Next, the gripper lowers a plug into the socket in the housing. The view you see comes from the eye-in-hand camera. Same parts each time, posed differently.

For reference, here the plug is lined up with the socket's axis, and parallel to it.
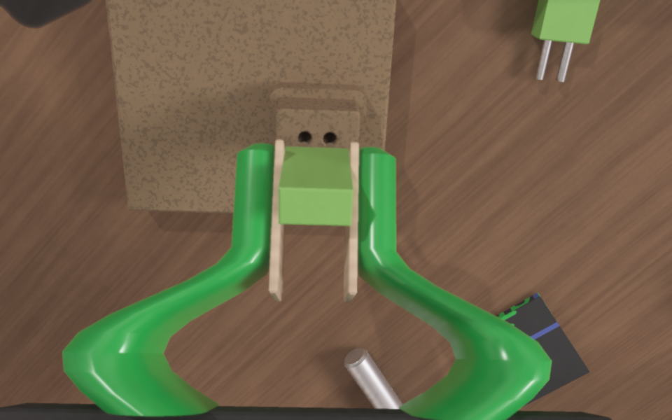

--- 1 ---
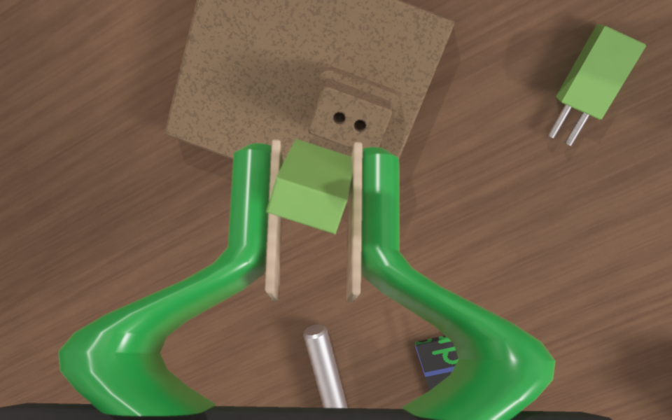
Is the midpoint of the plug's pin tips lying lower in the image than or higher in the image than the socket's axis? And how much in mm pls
0.5 mm higher

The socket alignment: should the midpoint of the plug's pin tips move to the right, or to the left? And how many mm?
2.9 mm right

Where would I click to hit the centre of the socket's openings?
[349, 122]

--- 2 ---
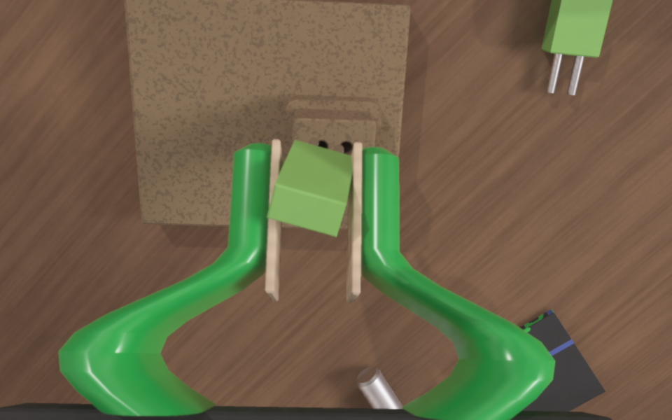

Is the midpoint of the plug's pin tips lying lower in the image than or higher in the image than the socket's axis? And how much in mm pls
1.9 mm higher

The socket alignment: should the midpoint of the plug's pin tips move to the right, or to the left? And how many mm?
1.5 mm right

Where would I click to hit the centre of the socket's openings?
[333, 148]

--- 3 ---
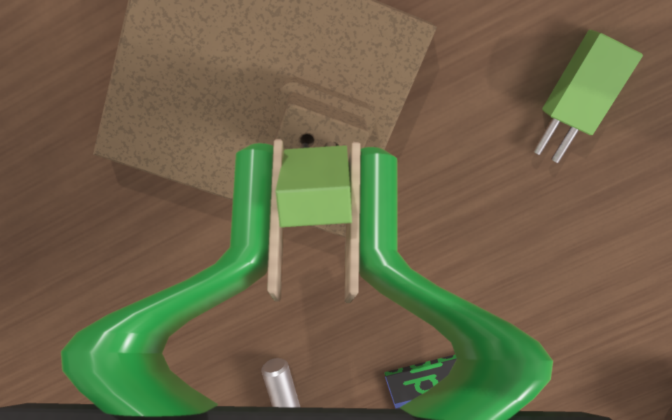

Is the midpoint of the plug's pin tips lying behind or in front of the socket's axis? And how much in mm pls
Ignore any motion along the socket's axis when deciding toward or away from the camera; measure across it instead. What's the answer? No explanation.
0.1 mm behind

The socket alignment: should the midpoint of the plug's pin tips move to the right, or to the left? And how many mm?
0.3 mm right

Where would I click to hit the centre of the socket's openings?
[319, 145]

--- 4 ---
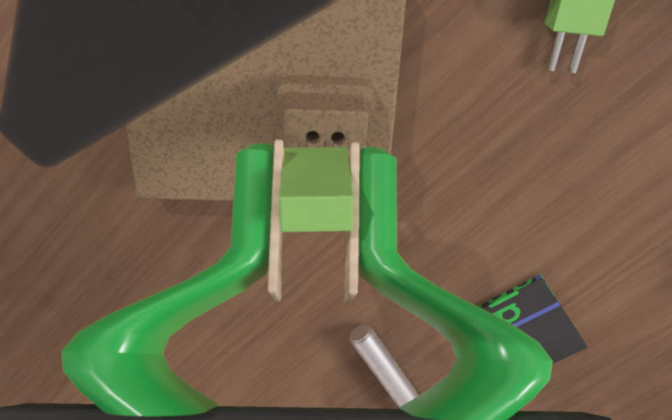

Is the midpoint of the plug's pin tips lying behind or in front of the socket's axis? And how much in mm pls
0.8 mm in front

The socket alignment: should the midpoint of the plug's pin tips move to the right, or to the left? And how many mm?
1.8 mm right

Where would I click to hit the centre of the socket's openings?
[325, 138]

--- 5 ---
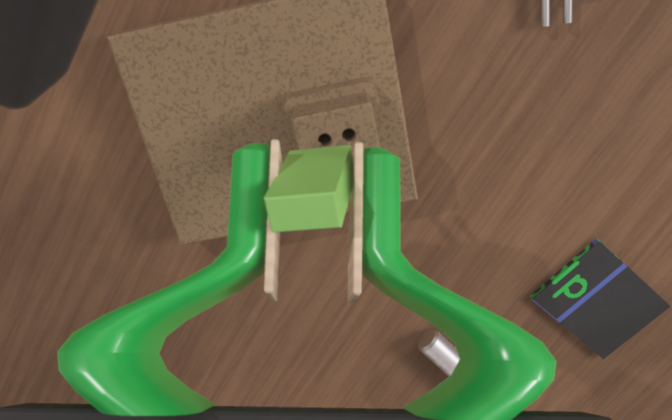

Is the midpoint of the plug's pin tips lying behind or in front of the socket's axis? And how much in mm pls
1.2 mm in front

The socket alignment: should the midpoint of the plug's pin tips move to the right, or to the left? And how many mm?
1.4 mm right

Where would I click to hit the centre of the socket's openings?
[336, 138]

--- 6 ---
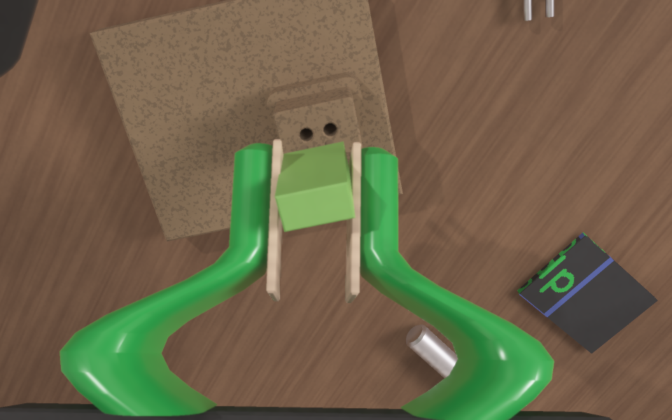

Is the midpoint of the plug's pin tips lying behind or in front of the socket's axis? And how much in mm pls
0.3 mm behind

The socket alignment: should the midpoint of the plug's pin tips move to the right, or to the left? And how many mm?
0.2 mm right

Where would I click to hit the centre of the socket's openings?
[318, 132]

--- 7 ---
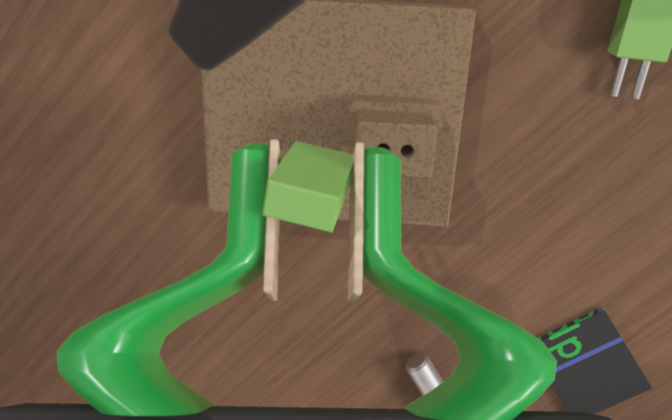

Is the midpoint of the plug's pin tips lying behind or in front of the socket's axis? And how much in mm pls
3.3 mm in front

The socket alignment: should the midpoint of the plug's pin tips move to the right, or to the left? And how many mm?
12.8 mm right

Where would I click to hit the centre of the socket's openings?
[395, 151]
